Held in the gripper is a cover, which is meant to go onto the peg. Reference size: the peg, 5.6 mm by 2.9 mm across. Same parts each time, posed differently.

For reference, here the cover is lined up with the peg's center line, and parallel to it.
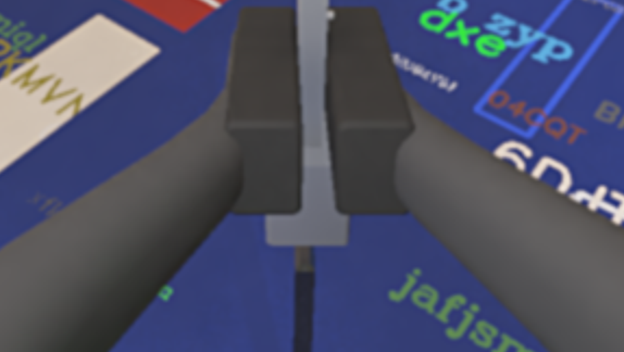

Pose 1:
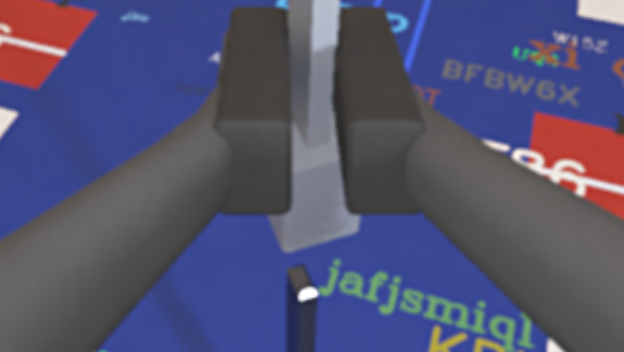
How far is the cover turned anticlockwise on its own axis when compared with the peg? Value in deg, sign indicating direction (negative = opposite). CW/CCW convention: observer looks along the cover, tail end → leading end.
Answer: 0

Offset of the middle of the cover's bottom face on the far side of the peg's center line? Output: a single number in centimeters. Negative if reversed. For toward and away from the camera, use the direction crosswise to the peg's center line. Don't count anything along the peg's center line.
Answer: 0.0

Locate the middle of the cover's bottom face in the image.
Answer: [304, 203]

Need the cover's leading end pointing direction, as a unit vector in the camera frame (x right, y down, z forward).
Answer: [0.00, 0.81, 0.59]

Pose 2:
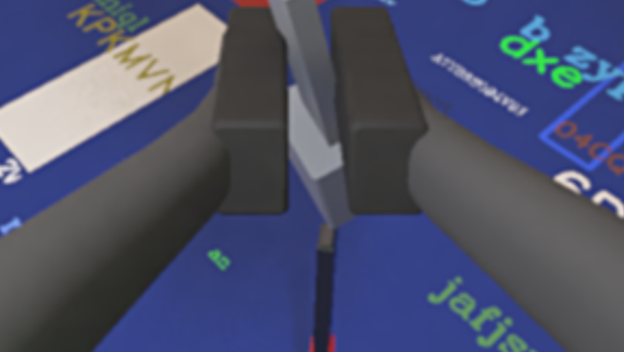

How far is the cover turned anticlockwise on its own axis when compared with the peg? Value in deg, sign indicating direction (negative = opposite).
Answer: 35

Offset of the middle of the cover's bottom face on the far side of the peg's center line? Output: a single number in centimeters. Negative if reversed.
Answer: -0.7

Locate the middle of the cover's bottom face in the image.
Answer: [342, 173]

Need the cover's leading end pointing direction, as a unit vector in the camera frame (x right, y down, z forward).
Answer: [0.20, 0.63, 0.75]

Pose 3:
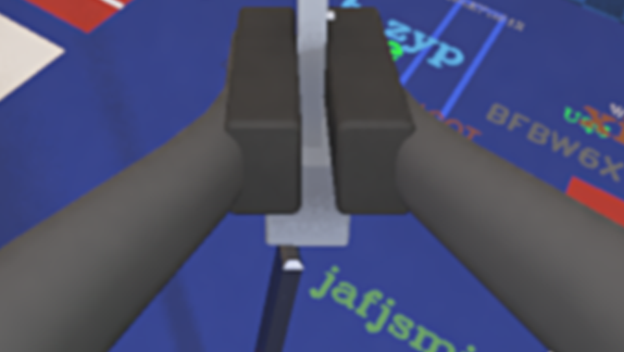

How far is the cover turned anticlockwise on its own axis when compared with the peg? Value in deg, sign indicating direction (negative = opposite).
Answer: -9

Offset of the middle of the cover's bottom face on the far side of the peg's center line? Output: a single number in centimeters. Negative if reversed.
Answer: -0.2

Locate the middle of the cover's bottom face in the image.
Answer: [306, 204]

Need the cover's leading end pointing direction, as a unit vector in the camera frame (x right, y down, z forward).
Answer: [0.01, 0.81, 0.58]

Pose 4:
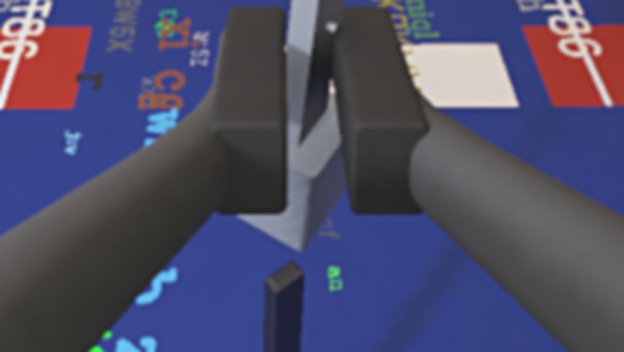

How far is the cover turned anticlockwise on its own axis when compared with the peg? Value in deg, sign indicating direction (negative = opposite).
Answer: 20

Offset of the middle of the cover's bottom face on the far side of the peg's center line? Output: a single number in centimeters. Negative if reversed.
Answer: 0.1

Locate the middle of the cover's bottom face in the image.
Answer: [292, 198]

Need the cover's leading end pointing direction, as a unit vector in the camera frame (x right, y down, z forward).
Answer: [-0.06, 0.78, 0.62]

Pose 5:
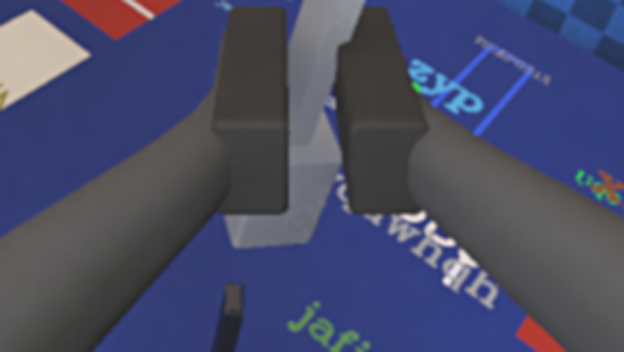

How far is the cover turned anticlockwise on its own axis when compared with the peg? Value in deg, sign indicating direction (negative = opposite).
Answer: 16

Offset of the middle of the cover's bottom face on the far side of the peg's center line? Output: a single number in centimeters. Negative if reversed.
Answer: -0.1

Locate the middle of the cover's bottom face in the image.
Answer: [259, 204]

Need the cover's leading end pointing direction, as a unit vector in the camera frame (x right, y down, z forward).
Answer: [-0.24, 0.81, 0.54]

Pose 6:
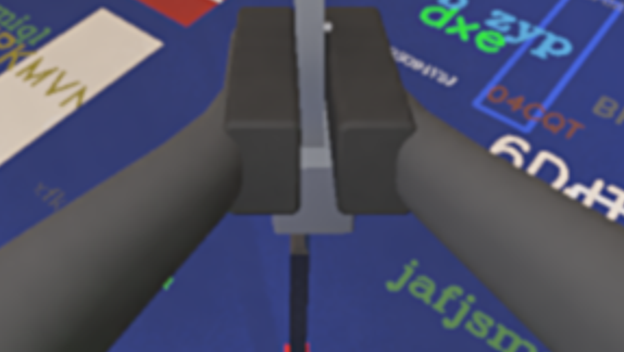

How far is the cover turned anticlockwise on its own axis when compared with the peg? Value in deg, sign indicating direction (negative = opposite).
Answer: 0

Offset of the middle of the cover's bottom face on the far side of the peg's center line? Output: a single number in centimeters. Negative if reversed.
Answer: 0.0

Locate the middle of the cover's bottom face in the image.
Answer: [312, 190]

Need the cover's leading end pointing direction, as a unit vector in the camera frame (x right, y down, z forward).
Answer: [0.05, 0.74, 0.68]

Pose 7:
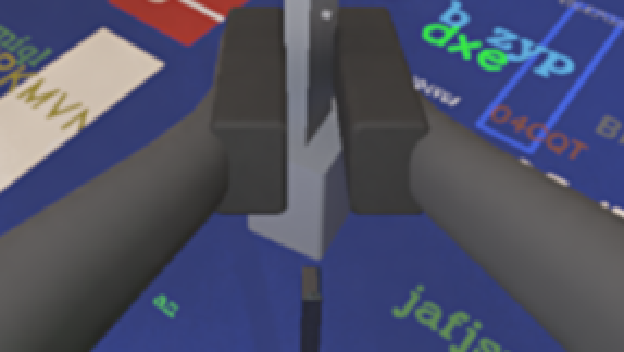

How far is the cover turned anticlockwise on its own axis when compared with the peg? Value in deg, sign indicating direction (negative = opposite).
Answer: -28

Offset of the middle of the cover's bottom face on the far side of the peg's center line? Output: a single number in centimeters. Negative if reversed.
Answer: 0.0

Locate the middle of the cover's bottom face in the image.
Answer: [306, 210]

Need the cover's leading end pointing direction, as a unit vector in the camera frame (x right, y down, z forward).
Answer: [0.00, 0.84, 0.54]
